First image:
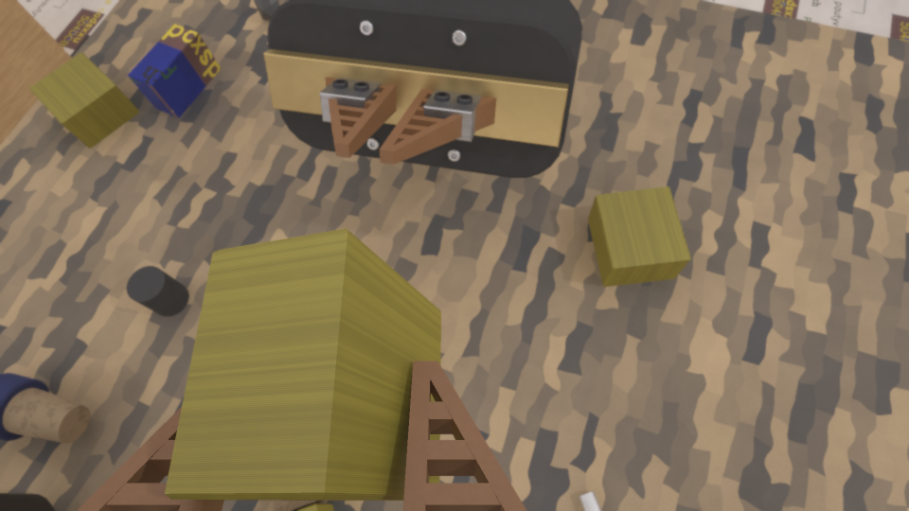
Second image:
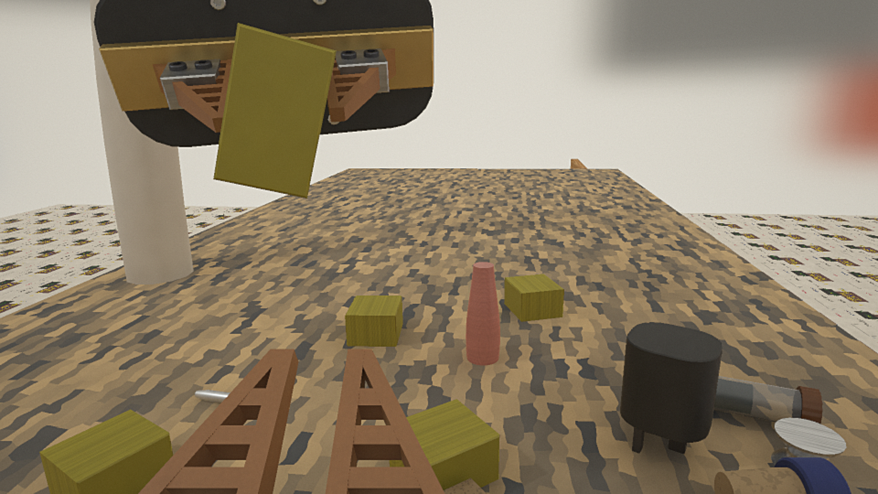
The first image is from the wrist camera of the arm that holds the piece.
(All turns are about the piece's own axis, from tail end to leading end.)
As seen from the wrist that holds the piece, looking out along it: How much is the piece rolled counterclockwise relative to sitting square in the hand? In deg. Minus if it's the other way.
19
